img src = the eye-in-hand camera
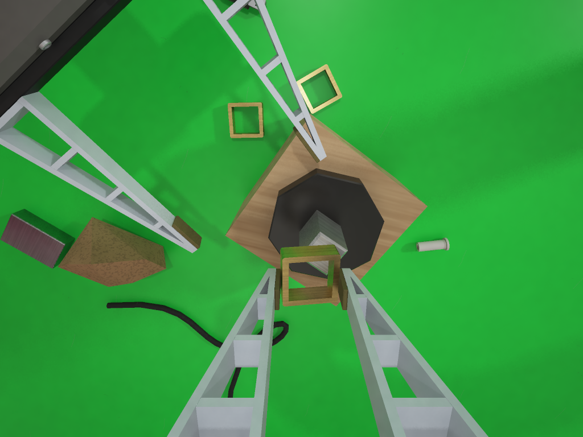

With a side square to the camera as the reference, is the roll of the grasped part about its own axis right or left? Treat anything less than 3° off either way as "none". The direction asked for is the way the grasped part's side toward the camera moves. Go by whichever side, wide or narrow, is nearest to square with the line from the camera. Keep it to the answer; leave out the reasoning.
Right
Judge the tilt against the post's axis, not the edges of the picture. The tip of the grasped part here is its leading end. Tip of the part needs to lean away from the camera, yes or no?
Yes
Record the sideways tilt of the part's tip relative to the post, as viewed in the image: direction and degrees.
Left, 9°
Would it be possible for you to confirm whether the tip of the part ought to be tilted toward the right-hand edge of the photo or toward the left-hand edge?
It ought to be tilted toward the right-hand edge.
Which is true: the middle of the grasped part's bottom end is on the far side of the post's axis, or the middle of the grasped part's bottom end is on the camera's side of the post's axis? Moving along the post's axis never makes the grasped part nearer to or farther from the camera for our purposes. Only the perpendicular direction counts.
Far side
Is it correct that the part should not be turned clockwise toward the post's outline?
No
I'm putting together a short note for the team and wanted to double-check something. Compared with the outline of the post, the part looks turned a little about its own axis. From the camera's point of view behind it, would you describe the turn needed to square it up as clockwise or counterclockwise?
Clockwise
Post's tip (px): (323, 255)
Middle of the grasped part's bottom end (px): (307, 269)
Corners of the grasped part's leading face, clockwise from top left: (280, 247), (335, 244), (332, 290), (280, 294)
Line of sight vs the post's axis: 27°
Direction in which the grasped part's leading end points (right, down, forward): [-0.13, -0.39, 0.91]
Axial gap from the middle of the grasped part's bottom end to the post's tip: 9.1 mm
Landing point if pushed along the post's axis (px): (307, 261)
